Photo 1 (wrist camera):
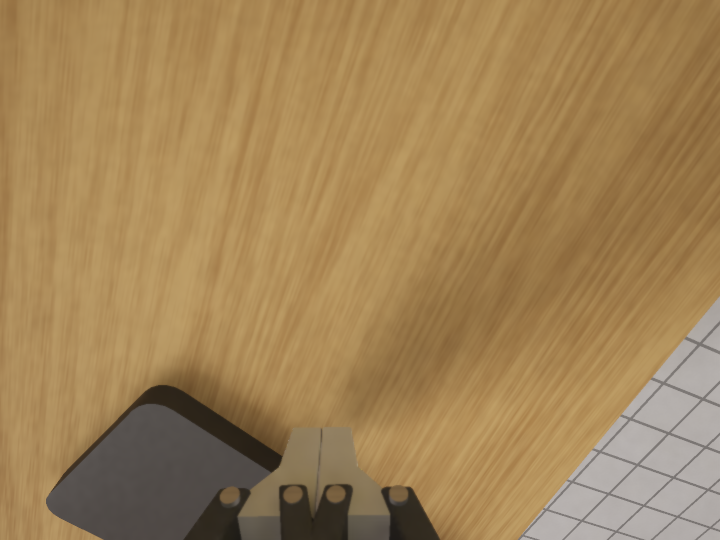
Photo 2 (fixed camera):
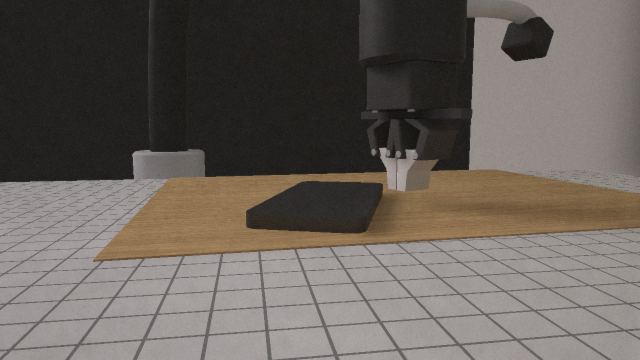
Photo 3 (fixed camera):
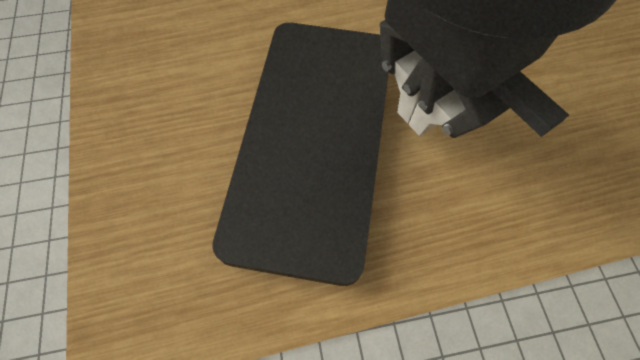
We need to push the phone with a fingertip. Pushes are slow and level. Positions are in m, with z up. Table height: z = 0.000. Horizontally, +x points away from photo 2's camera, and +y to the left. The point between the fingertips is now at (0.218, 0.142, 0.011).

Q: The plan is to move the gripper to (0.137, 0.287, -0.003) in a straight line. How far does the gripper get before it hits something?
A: About 0.034 m
